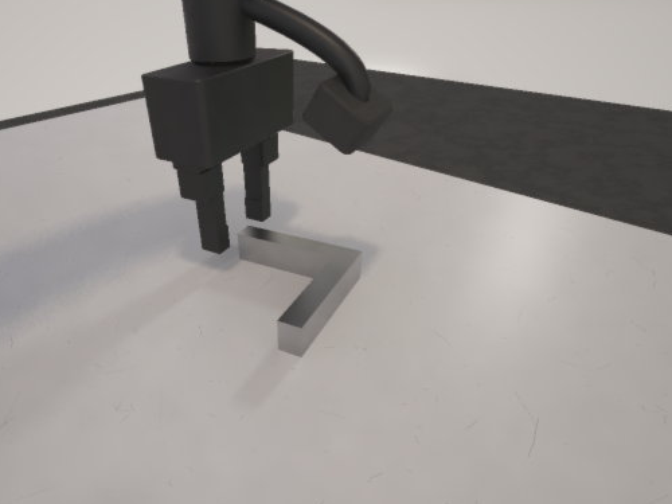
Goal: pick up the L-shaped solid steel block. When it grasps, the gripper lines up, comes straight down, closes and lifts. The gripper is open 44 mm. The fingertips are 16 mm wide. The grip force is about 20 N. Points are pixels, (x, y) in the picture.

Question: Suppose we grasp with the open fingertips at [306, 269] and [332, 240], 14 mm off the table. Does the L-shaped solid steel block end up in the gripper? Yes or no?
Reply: Yes
